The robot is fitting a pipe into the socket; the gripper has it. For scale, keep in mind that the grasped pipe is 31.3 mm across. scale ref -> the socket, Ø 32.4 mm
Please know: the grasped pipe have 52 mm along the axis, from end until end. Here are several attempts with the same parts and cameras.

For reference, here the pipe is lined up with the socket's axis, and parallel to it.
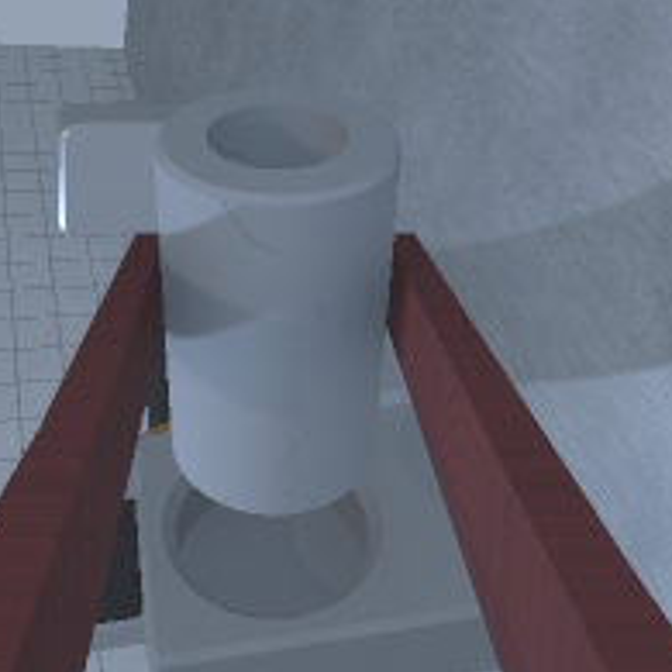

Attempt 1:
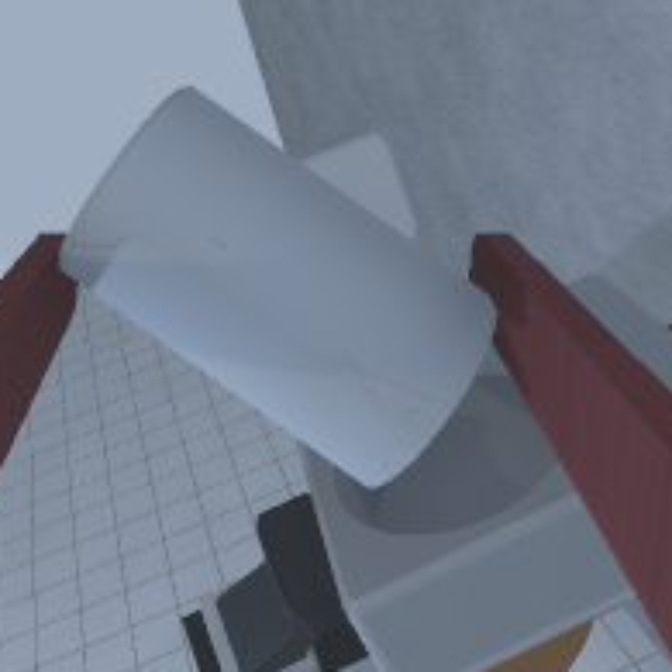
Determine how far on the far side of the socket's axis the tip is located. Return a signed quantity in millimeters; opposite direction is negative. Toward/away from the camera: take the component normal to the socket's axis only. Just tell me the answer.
-2.2
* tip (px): (426, 388)
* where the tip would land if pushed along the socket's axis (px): (454, 444)
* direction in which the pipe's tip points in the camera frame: [0.82, 0.58, -0.01]

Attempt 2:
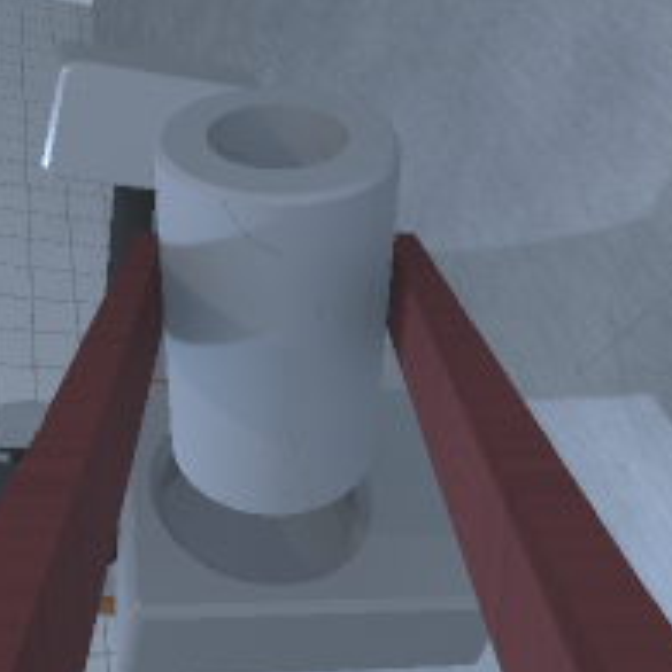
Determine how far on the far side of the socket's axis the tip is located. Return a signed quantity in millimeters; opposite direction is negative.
0.1
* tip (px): (273, 432)
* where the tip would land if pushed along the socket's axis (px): (260, 483)
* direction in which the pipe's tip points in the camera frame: [0.00, 0.86, 0.50]

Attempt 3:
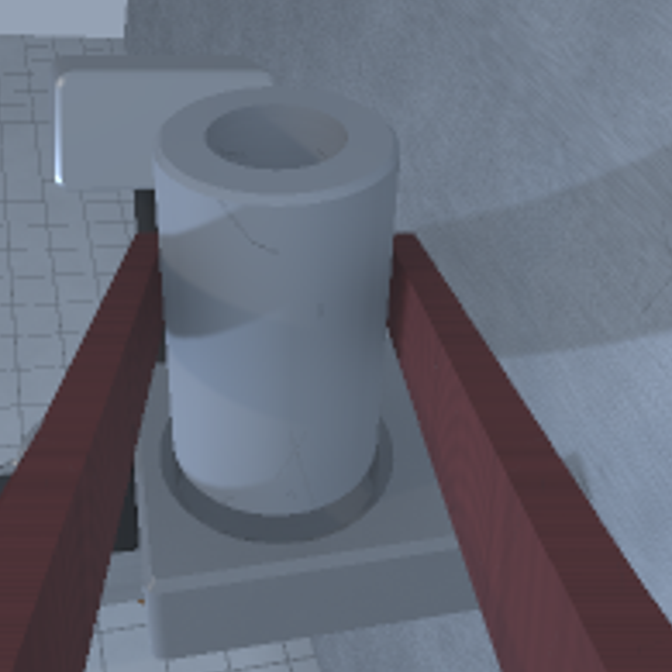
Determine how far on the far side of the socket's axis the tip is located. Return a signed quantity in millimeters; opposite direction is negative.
0.2
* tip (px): (274, 432)
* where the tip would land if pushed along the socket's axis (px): (274, 445)
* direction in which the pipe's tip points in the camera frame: [0.01, 0.86, 0.50]
